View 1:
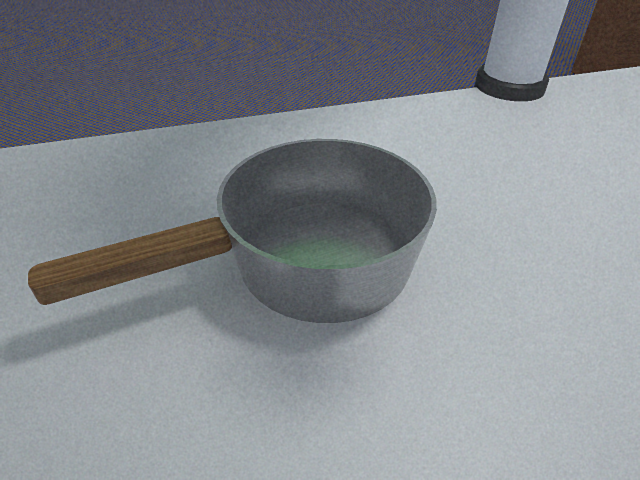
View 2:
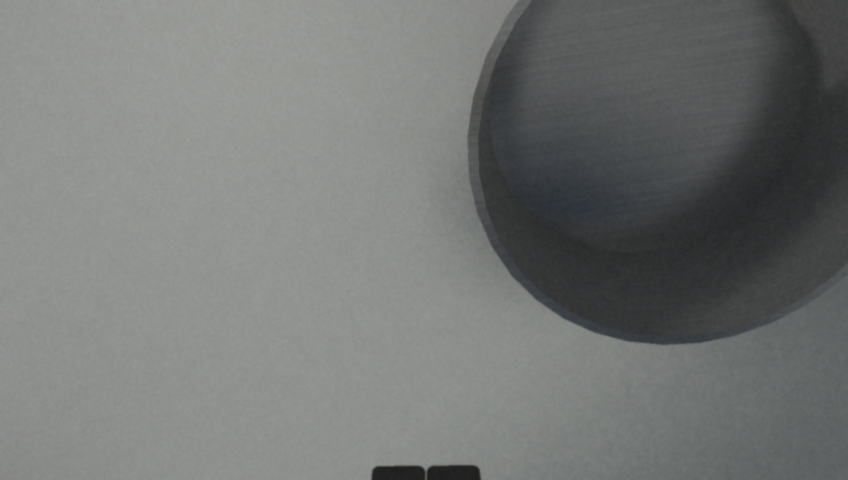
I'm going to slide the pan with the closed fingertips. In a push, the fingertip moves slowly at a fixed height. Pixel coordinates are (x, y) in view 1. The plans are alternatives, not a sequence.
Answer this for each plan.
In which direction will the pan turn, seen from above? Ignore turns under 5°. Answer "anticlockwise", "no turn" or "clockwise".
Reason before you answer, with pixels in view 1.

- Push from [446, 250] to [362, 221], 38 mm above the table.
Center of mass: [317, 236]
Looking along the push, its line passes 15 mm right of the center of mass.
Pushing on the right turns it counterclockwise.
Answer: anticlockwise

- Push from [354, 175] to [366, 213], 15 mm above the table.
Center of mass: [317, 236]
Looking along the push, its line passes 45 mm left of the center of mass.
Pushing on the left turns it clockwise.
Answer: clockwise
